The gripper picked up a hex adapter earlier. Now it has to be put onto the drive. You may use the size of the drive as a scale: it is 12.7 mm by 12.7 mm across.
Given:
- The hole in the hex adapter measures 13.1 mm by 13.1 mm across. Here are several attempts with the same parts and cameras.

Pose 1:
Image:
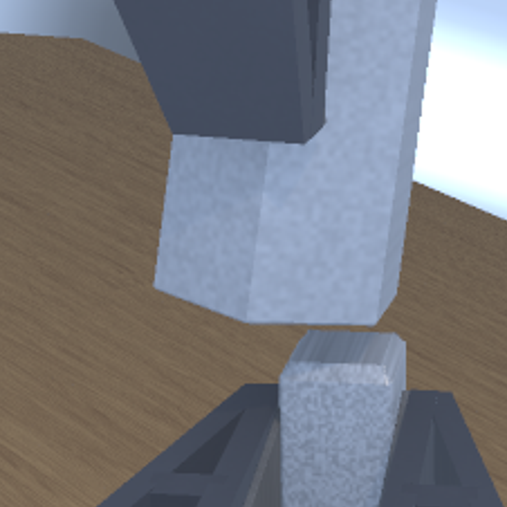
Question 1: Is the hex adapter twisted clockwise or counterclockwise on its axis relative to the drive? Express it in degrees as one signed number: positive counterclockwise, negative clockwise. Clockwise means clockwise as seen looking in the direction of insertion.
-1.9
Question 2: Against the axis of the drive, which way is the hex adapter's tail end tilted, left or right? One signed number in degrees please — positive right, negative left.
8.1
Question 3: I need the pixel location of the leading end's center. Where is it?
(279, 293)
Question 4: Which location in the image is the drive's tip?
(344, 347)
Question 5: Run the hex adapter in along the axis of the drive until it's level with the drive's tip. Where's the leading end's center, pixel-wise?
(280, 344)
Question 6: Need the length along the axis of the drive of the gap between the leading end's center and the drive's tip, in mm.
6 mm

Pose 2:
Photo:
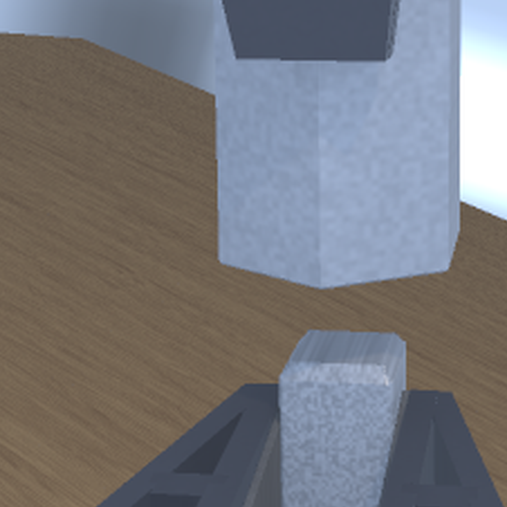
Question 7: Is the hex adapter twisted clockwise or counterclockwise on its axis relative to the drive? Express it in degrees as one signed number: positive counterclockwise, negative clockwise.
0.0
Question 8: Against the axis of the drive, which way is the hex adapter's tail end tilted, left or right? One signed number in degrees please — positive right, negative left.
0.0
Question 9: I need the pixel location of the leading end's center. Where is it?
(344, 248)
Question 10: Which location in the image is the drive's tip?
(344, 347)
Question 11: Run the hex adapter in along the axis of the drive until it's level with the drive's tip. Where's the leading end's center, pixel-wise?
(344, 347)
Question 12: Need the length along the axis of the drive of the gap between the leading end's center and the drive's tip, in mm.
12 mm

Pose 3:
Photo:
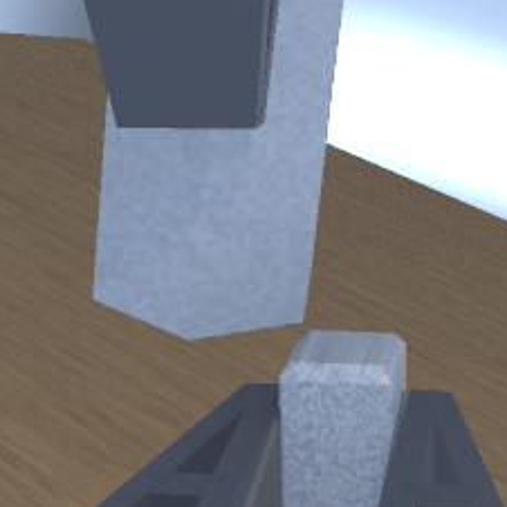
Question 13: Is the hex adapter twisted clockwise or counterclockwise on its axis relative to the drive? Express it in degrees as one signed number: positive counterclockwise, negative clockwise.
7.6
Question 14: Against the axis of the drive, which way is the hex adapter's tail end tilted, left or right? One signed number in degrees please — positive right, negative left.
6.7
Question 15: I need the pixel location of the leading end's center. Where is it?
(206, 285)
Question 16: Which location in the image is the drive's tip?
(344, 347)
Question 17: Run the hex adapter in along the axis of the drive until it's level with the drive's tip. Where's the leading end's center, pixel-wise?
(207, 305)
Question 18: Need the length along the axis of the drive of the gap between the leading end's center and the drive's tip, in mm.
3 mm

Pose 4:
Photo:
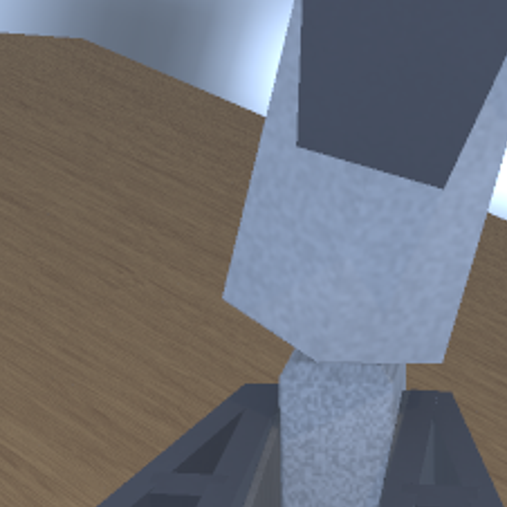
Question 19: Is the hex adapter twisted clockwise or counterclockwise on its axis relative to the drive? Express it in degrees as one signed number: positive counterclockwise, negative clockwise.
0.0
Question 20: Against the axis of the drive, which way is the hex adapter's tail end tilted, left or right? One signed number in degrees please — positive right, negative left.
14.0
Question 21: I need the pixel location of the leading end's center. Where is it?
(343, 303)
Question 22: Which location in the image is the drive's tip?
(344, 347)
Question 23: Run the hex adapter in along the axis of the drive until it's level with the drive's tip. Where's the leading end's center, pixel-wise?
(343, 346)
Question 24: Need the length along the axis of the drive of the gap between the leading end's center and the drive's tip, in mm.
5 mm

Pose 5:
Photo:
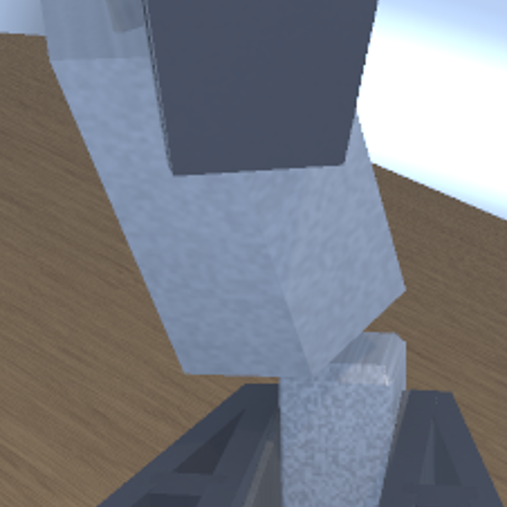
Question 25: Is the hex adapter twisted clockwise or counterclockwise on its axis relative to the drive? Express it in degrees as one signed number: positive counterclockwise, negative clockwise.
22.1
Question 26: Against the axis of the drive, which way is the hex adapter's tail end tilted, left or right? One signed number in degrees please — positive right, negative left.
-12.9
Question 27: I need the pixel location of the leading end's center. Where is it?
(282, 290)
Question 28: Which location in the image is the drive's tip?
(344, 347)
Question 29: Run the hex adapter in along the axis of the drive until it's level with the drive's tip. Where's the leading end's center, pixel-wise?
(283, 354)
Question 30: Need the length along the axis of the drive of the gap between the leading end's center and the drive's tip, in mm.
7 mm

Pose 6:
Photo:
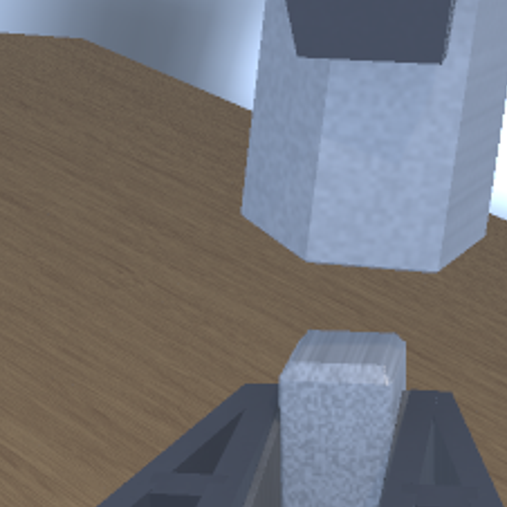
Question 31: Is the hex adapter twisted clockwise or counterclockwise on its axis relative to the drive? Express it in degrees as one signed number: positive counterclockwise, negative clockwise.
-17.3
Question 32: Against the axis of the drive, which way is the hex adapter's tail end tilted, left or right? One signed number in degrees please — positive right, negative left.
7.5
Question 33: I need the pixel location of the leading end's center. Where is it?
(364, 227)
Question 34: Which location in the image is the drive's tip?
(344, 347)
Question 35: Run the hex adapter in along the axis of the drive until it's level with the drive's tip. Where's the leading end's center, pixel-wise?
(364, 330)
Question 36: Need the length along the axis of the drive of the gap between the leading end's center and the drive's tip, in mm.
12 mm

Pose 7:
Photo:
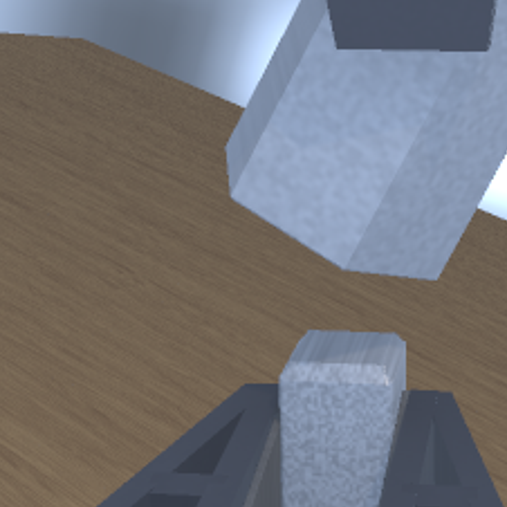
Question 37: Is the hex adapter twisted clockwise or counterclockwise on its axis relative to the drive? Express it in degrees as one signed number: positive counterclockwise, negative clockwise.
18.5
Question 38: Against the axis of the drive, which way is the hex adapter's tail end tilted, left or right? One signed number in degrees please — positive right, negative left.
27.2
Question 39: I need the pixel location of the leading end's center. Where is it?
(327, 214)
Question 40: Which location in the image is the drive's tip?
(344, 347)
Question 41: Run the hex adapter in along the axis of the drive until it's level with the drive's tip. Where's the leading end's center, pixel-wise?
(329, 347)
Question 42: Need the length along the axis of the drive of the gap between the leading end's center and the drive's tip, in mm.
16 mm

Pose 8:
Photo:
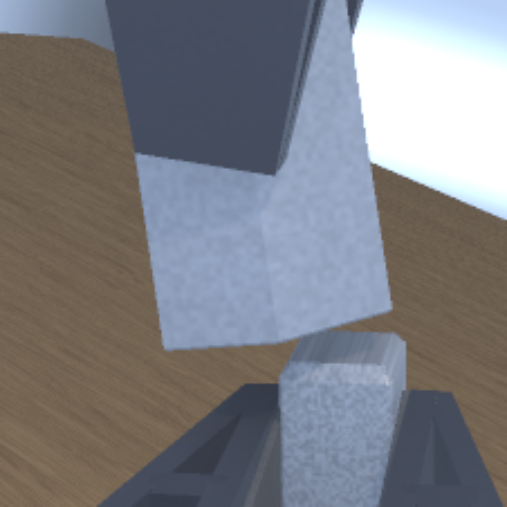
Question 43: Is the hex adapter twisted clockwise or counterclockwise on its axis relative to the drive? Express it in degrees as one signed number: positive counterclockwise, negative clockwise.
13.1
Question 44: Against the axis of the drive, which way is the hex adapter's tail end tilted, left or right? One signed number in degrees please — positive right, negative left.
-7.8
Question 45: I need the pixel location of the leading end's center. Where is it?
(279, 319)
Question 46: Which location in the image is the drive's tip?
(344, 347)
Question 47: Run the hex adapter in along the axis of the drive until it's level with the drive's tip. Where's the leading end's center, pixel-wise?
(280, 345)
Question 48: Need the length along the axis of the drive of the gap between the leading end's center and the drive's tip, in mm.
3 mm
